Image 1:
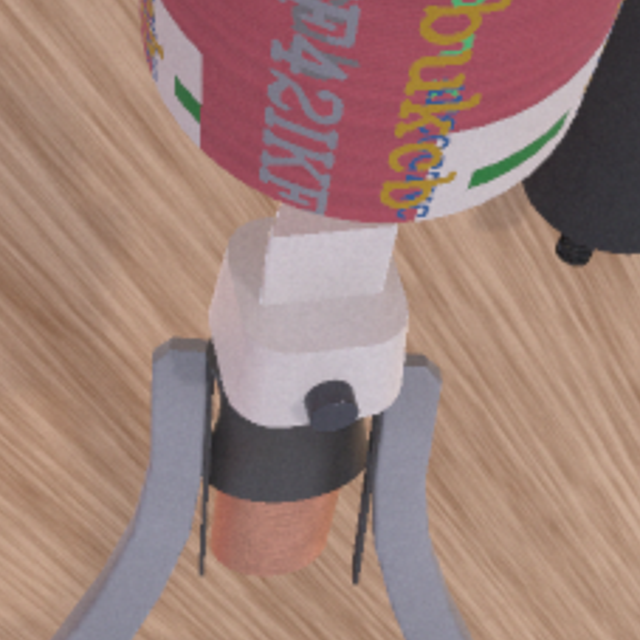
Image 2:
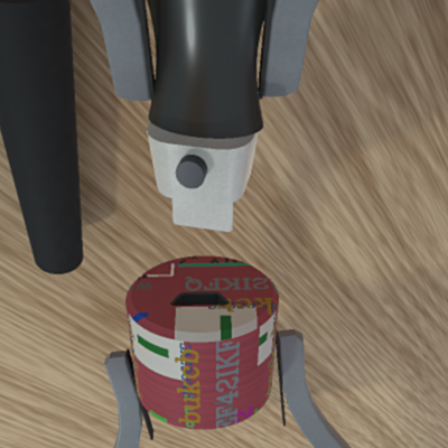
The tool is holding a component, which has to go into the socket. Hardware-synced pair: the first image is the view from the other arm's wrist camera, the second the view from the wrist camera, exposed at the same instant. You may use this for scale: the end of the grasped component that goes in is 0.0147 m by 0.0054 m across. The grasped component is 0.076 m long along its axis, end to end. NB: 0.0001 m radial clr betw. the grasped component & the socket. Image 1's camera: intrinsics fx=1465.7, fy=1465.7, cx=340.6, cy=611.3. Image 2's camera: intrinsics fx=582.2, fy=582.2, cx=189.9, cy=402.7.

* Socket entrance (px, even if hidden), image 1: (370, 70)
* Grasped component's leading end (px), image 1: (330, 213)
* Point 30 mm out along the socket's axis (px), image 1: (337, 238)
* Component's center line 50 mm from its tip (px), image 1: (285, 453)
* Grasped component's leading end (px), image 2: (204, 222)
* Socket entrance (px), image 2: (199, 298)
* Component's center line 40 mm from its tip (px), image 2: (206, 40)
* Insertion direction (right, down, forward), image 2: [0.03, 0.73, 0.68]
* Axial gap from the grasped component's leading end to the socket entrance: 22.7 mm
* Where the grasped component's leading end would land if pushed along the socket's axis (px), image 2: (205, 301)
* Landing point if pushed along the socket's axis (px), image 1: (353, 82)

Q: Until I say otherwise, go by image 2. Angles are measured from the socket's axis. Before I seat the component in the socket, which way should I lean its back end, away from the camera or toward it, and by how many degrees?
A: Away from the camera, by 9 degrees.

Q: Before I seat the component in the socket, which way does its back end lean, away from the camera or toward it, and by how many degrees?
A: Toward the camera, by 9 degrees.

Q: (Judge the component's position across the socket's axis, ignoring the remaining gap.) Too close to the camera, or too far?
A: Too close.

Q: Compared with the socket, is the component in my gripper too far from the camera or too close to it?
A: It's too close to the camera.

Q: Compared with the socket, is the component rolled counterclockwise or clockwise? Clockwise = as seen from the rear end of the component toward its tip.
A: Clockwise

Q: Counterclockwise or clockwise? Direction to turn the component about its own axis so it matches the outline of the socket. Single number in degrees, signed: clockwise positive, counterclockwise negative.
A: -13

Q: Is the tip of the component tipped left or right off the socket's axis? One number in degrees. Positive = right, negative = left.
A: -1

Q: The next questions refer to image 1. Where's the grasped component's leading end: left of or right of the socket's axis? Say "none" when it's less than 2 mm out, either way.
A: none
